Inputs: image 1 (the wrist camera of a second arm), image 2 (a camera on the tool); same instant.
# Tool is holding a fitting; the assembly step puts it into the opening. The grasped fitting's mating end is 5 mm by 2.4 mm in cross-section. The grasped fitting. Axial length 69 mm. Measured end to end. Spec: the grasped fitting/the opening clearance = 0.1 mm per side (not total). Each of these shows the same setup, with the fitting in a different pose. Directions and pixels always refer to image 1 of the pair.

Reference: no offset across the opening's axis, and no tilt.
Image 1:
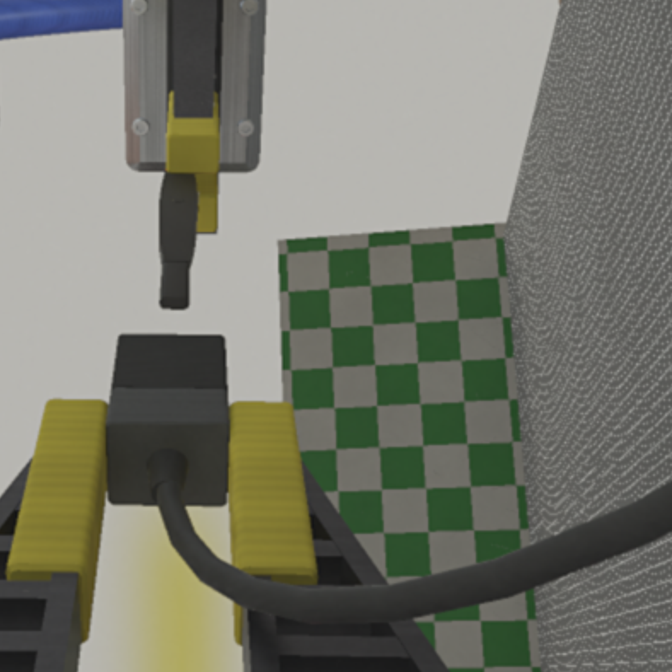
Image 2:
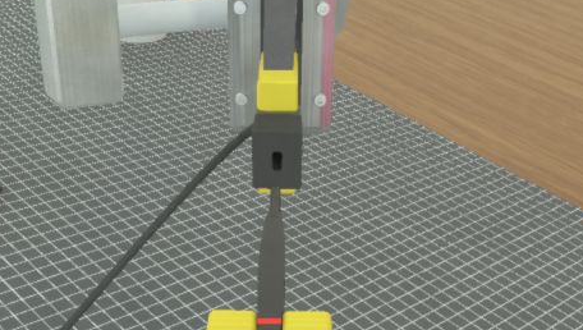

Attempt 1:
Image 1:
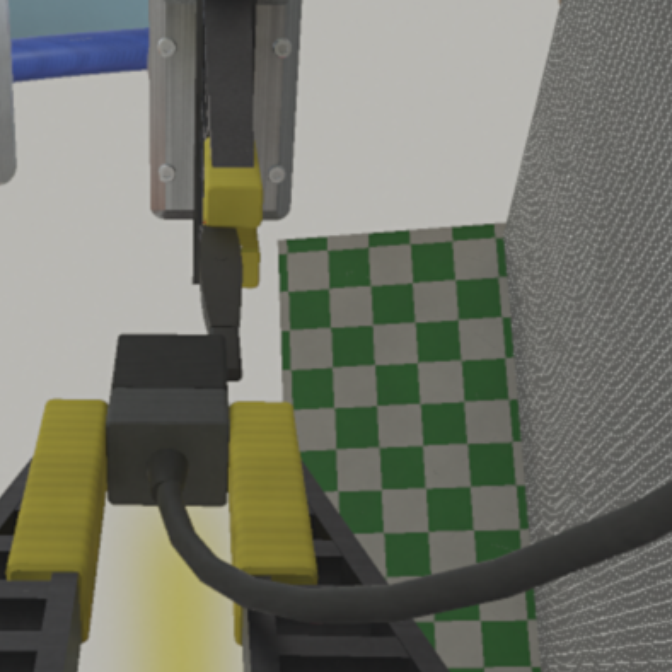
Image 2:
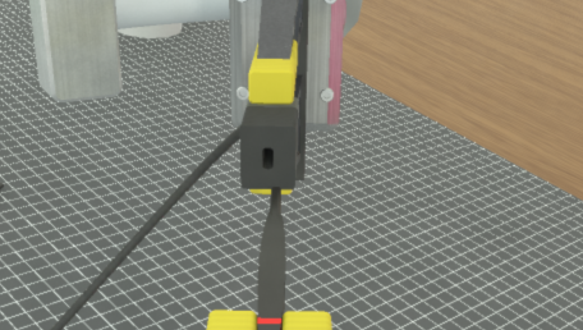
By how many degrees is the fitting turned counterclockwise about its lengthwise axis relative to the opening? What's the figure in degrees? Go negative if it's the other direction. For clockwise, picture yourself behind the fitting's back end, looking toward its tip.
0
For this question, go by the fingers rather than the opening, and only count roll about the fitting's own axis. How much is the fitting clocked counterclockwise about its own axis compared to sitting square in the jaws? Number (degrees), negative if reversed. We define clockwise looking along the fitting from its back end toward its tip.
0
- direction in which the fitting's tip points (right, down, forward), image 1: [-0.02, 0.47, -0.88]
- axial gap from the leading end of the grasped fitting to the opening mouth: 3.4 mm
